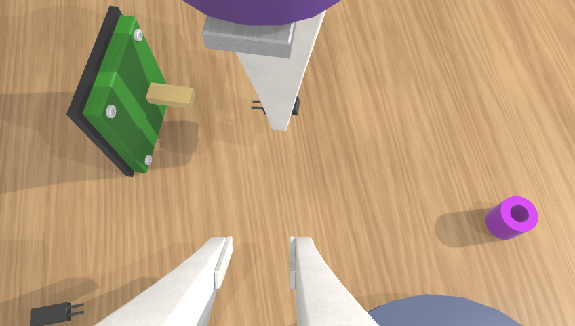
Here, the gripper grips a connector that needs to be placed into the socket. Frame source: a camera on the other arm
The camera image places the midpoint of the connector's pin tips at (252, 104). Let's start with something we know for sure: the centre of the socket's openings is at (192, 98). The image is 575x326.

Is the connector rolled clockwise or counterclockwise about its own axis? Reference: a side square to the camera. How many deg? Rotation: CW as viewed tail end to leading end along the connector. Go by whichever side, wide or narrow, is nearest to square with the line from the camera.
Unclear from this view: probably between 40° clockwise and 7° counterclockwise. I'd look again from closer, or from another side.
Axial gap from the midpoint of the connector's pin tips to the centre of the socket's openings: 30.7 mm
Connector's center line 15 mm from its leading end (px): (281, 105)
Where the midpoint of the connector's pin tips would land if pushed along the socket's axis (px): (191, 96)
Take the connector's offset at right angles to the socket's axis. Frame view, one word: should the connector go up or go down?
down
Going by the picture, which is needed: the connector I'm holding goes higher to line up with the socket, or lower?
lower
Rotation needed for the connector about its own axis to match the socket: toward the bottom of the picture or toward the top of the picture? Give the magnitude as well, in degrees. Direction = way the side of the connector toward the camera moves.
Hard to tell from this view: somewhere between 16° up and 31° down. A closer look or another angle would help.
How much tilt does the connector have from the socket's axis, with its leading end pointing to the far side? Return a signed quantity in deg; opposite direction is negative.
9
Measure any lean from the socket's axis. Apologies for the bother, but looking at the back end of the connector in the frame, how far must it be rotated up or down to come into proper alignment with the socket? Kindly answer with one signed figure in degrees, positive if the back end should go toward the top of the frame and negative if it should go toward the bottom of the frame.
-5°
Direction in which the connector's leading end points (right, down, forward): [-0.97, -0.06, 0.23]
